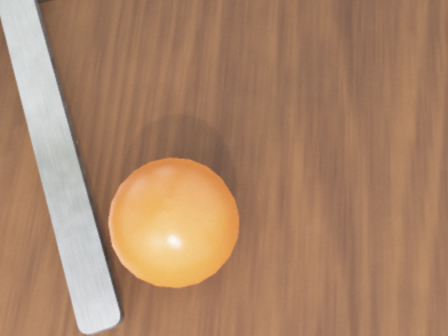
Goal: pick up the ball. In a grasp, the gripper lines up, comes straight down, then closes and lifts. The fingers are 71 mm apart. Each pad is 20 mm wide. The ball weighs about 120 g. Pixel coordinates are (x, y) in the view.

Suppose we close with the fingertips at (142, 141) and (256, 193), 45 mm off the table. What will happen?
It slips out as the fingers close.
